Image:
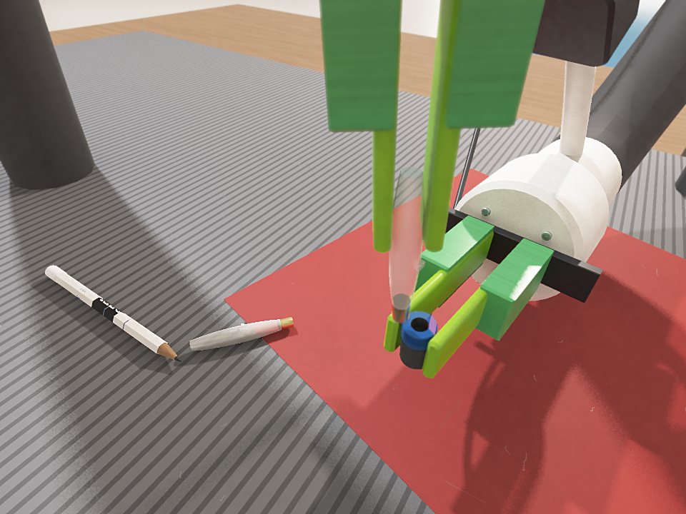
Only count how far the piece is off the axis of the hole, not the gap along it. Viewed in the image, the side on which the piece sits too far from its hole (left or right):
Left

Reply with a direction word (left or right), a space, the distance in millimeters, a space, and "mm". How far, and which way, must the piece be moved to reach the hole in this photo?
right 8.1 mm

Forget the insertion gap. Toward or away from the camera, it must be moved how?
Away from the camera

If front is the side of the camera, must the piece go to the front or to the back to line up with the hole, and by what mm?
To the back, 2.8 mm.

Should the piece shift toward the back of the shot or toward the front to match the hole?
Toward the back
